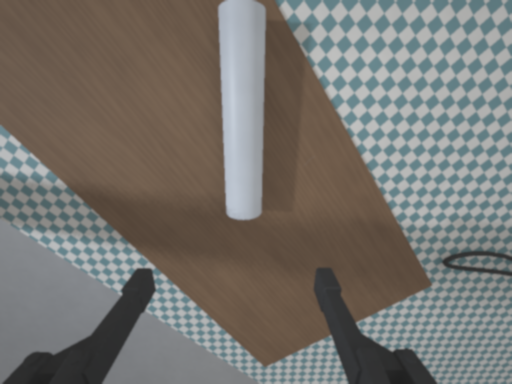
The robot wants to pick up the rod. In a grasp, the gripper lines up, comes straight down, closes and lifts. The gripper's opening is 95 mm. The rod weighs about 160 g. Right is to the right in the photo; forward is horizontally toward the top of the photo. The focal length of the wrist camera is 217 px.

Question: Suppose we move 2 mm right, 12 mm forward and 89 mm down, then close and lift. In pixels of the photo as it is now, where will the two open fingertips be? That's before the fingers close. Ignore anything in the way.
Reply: (193, 202) and (292, 202)

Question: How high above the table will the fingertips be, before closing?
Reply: 33 mm

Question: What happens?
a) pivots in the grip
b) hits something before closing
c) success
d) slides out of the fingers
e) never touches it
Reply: d

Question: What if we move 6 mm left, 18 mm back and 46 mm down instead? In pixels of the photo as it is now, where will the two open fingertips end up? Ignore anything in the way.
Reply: (174, 256) and (289, 256)

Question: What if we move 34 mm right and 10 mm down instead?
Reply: (214, 267) and (362, 267)

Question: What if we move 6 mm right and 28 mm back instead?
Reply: (170, 315) and (318, 314)

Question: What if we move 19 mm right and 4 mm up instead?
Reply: (185, 284) and (349, 283)

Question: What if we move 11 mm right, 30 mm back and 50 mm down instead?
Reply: (198, 264) and (308, 264)

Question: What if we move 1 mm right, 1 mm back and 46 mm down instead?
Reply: (180, 238) and (300, 238)

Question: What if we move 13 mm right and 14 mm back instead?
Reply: (179, 297) and (332, 296)

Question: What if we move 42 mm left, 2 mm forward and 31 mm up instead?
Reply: (31, 326) and (241, 325)
